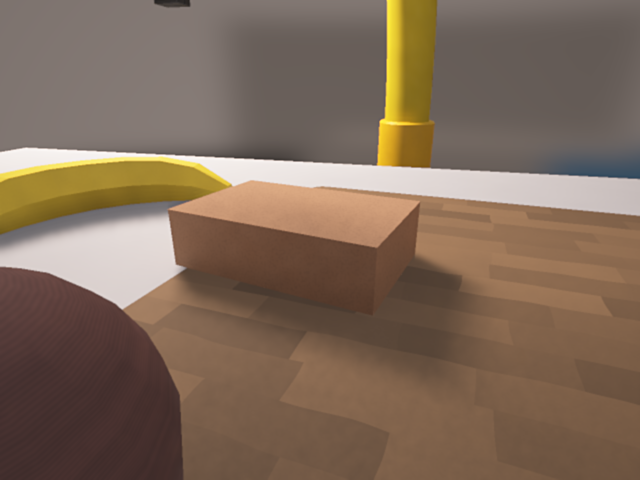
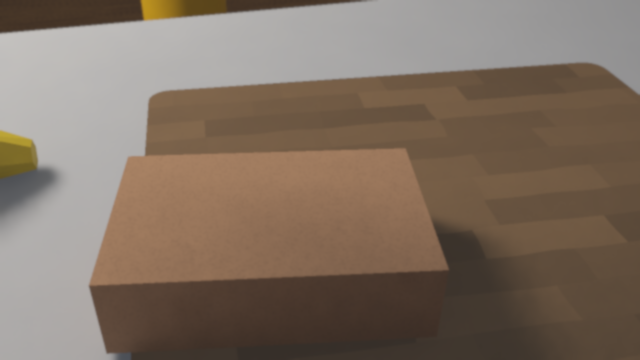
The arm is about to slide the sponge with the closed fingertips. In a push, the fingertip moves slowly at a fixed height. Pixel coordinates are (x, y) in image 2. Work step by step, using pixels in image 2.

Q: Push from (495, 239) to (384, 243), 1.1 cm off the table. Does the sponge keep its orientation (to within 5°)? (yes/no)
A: Center of mass: (271, 240)
The line of the push goes through the center of mass.
That leaves almost no lever to turn it.
Answer: yes
